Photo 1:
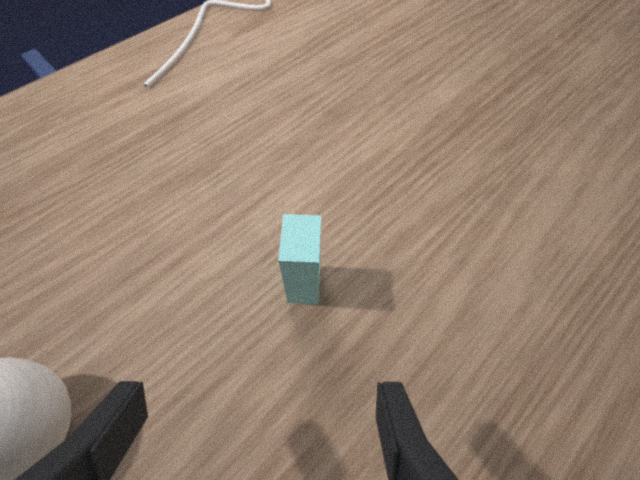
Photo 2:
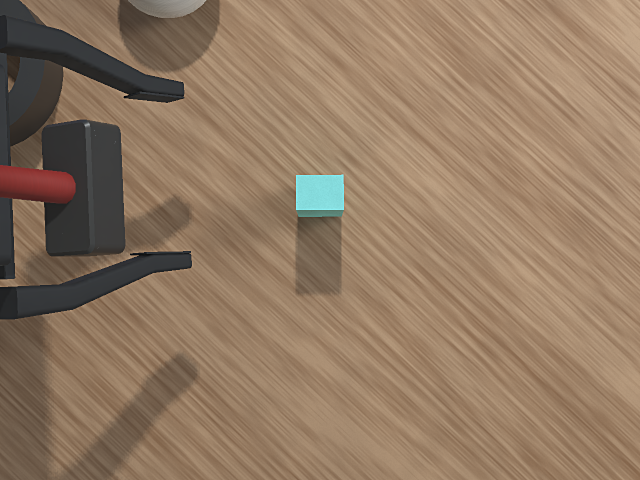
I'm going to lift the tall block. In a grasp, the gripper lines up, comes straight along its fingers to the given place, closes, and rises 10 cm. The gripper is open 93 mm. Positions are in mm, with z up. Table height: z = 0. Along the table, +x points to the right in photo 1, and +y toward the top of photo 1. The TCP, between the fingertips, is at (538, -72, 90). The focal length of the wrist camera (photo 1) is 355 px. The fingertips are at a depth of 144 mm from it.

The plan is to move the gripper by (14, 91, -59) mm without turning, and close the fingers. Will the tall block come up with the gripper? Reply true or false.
true
